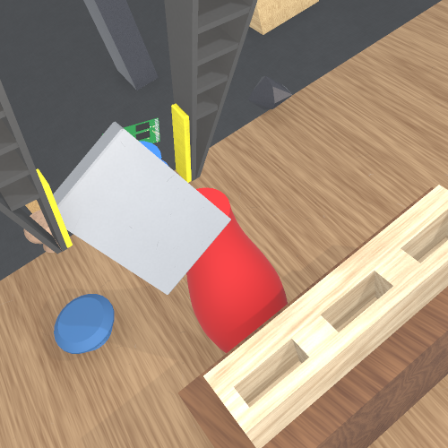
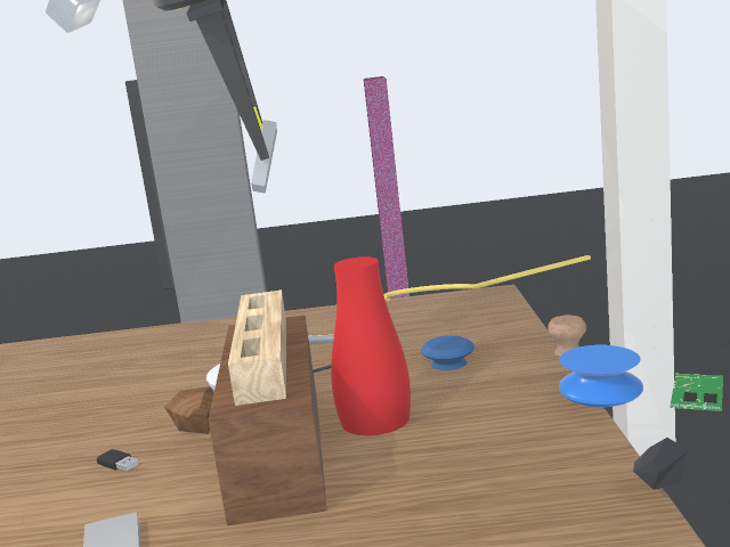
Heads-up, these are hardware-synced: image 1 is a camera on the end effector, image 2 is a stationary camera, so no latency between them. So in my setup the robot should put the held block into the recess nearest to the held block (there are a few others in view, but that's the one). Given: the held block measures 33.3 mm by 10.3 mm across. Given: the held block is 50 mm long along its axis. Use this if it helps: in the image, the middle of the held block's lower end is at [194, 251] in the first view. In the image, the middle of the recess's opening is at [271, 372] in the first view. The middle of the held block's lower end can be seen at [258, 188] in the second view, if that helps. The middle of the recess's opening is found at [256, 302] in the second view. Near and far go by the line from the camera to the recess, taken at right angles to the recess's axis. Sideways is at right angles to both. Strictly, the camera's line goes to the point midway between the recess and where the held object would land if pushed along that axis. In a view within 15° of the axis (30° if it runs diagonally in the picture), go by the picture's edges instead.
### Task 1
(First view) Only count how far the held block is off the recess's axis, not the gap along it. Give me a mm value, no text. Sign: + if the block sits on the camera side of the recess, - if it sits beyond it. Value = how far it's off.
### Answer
-13.3

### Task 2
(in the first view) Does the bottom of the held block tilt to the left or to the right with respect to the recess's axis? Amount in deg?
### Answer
right, 22°

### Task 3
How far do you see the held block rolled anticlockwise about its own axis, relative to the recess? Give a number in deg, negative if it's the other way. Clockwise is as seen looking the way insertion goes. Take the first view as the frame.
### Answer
0

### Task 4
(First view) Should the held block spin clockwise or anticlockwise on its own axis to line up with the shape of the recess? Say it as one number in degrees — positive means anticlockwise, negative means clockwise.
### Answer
0

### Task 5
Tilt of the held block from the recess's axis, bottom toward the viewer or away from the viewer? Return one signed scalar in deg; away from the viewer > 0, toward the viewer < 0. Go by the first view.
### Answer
-14
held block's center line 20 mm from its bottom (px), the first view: [153, 221]
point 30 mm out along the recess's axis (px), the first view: [259, 345]
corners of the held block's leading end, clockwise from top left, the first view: [219, 211], [230, 220], [169, 293], [160, 281]
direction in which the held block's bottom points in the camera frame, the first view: [0.65, 0.54, 0.54]
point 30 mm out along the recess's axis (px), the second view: [250, 265]
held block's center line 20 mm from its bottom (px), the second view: [263, 163]
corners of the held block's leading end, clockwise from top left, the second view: [251, 184], [263, 186], [264, 193], [253, 191]
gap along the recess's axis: 88.3 mm
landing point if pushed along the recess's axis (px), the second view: [274, 298]
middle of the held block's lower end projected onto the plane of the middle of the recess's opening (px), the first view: [247, 353]

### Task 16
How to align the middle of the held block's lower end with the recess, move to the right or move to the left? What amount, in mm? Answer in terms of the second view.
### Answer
left, 14.6 mm

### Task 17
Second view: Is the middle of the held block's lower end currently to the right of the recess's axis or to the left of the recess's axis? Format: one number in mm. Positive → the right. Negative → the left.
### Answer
+14.6
